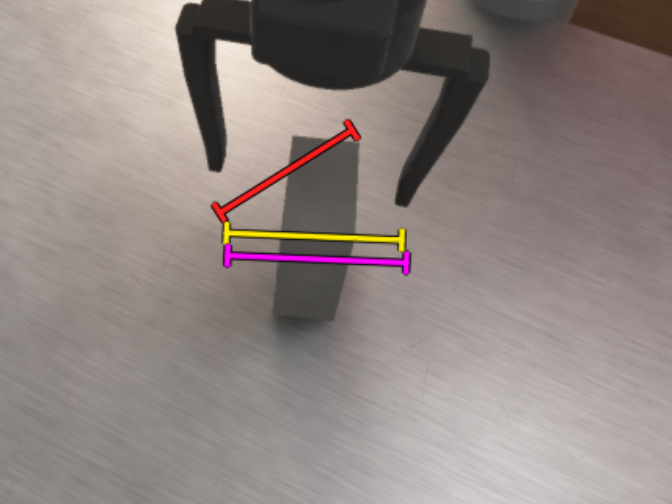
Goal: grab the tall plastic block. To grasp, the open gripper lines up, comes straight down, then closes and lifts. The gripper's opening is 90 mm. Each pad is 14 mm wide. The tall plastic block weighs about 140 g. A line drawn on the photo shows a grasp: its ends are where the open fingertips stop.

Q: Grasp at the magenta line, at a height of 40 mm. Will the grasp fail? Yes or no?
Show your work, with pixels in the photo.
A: Open fingertips: (227, 255) and (406, 262)
Way in: clear.
The fingers overlap it by 40 mm from their tips.
Width at the pads: 33 mm
Once gripped, the pads press on it head-on.
Weight: about 140 g
Center of mass: (313, 232), 17 mm horizontally from the middle of where it's gripped
The pads can hold that.
Answer: No
